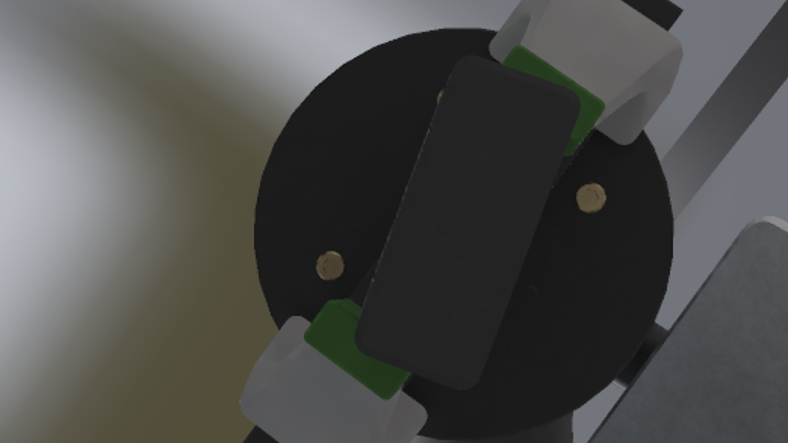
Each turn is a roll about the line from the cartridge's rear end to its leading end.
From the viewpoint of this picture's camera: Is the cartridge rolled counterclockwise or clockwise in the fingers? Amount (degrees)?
Counterclockwise, 16°
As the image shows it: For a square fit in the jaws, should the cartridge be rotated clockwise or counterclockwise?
Clockwise
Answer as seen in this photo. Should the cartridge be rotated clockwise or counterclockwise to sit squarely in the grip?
Clockwise
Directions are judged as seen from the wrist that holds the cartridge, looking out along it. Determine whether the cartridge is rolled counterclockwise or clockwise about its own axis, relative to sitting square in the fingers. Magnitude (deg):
Clockwise, 16°
